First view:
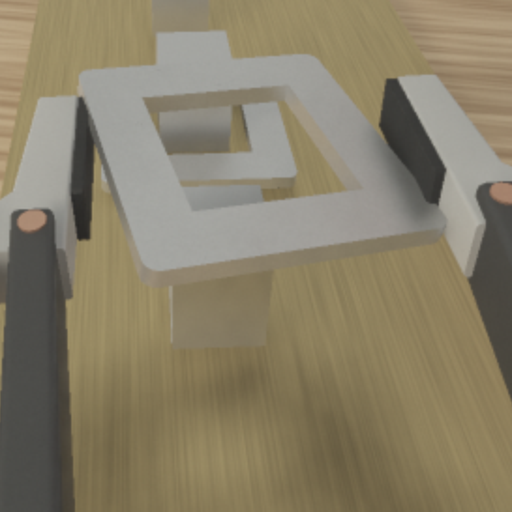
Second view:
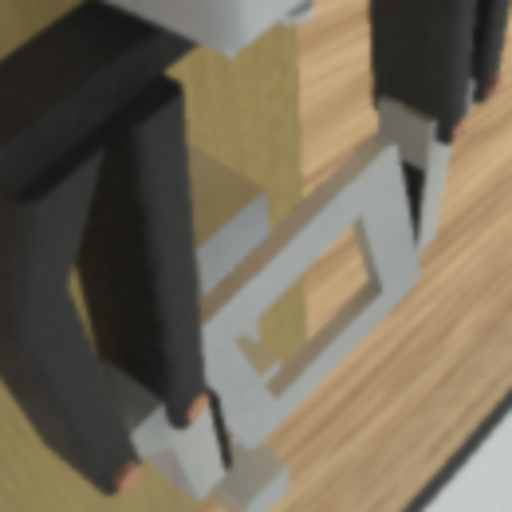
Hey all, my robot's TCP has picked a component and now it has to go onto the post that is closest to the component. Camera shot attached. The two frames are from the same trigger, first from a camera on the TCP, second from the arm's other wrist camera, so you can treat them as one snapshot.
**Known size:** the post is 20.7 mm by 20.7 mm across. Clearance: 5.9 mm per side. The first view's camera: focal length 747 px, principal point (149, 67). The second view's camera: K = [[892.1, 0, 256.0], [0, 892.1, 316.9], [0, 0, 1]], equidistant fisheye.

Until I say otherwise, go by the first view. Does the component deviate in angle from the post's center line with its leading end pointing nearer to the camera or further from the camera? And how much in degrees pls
Nearer, 1°
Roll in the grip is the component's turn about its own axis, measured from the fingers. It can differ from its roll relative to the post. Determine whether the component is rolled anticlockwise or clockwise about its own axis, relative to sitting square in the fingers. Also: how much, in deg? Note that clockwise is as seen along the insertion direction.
Anticlockwise, 14°
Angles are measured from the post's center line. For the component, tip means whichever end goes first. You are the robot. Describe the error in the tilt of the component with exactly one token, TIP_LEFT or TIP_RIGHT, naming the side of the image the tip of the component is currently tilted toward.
TIP_LEFT
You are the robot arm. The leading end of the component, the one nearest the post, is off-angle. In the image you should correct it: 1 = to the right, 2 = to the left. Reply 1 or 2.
1
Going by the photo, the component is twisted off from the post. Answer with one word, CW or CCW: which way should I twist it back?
CW
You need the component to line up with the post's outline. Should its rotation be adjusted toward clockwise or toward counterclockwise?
It should be adjusted toward clockwise.
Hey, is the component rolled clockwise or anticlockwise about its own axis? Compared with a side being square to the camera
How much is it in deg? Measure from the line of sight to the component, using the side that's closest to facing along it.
Anticlockwise, 29°
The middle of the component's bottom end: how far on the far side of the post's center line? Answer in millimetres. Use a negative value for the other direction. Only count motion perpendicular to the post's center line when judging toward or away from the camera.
-3.7
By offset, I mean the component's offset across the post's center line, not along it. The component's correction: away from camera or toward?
Away from the camera.
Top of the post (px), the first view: (218, 219)
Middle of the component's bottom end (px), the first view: (242, 157)
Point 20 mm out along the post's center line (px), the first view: (222, 146)
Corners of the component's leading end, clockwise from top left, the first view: (75, 87), (308, 68), (446, 243), (143, 291)
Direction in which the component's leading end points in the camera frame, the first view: [-0.10, 0.83, 0.55]
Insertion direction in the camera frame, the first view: [0.01, 0.83, 0.55]
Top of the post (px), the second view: (236, 251)
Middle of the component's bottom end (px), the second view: (300, 300)
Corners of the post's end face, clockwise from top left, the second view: (196, 251), (265, 189), (270, 251), (207, 310)
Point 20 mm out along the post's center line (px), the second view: (309, 300)
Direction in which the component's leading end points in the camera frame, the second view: [-0.67, -0.59, 0.45]
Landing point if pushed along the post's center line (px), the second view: (223, 248)
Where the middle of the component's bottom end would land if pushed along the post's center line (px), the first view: (237, 233)
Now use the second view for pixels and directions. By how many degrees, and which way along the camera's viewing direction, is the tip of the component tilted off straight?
3° away from the camera
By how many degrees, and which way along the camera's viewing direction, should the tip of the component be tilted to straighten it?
3° toward the camera
